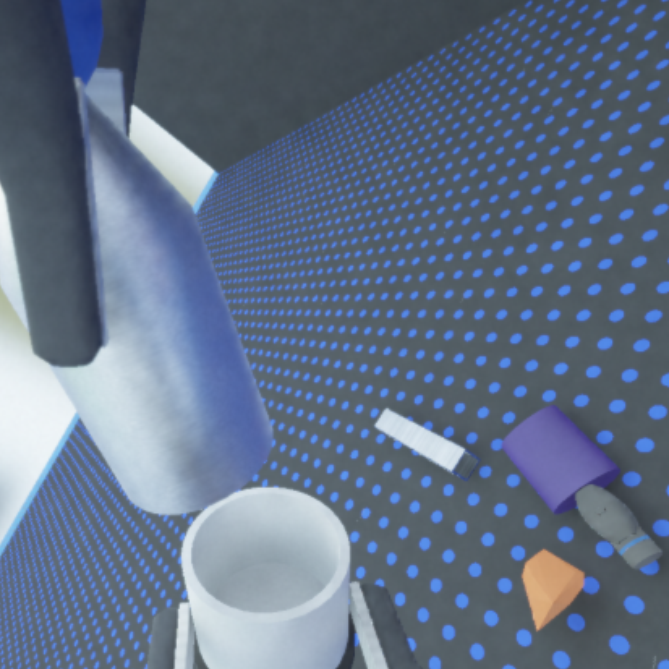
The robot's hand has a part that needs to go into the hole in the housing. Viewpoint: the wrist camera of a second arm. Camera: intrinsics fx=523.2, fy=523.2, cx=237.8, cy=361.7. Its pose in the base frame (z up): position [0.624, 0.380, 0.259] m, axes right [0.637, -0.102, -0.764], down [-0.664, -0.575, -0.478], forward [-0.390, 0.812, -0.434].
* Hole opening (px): (264, 545)
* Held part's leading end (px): (198, 453)
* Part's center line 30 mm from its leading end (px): (124, 298)
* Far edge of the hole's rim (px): (255, 494)
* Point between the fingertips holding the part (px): (97, 296)
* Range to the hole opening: 10.7 cm
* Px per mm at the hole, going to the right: 5.2
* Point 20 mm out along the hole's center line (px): (257, 465)
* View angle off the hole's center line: 41°
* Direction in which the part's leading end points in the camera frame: [0.30, 0.81, 0.50]
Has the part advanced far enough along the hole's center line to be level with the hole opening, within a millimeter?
No
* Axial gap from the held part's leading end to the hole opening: 24.3 mm
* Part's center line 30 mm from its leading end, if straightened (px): (171, 285)
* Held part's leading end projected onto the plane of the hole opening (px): (214, 553)
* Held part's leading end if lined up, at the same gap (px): (255, 445)
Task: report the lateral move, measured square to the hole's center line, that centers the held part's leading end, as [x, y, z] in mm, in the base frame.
[6.8, 0.1, -7.0]
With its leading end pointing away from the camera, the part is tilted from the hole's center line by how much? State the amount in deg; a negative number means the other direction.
1
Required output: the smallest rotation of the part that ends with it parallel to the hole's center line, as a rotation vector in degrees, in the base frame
[-2, 13, 0]
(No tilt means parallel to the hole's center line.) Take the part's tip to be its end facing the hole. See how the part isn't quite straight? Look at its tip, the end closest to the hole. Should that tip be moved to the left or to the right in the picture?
Left
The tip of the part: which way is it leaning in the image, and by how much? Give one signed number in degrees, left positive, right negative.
-13°
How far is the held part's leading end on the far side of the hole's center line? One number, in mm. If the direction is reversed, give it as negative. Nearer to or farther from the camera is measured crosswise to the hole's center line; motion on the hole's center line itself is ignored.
0.0
